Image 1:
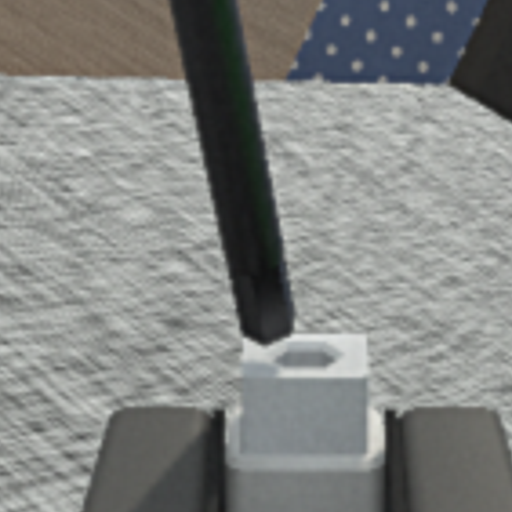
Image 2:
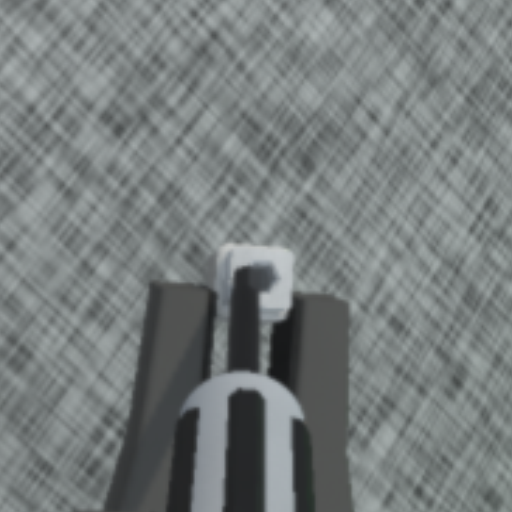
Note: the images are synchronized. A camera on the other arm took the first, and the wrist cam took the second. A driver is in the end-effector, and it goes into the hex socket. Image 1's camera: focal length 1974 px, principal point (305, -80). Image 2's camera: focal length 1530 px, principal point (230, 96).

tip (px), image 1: (269, 326)
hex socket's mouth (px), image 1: (305, 354)
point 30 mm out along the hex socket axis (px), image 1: (305, 37)
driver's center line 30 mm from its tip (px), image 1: (221, 88)
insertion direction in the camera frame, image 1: [0.00, 0.99, 0.16]
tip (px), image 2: (246, 277)
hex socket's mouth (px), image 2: (261, 278)
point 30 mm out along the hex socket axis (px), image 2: (292, 262)
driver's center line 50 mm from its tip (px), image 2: (242, 408)
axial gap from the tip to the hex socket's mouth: 2.9 mm
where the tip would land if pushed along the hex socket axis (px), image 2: (243, 278)
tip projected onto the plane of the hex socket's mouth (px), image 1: (269, 356)
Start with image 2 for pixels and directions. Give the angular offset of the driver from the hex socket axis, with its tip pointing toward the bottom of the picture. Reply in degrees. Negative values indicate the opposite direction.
-28
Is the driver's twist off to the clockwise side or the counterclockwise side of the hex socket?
counterclockwise
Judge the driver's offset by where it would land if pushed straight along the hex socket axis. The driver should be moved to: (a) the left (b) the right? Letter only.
b
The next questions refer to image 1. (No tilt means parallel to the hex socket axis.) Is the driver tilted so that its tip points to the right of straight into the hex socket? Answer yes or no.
yes
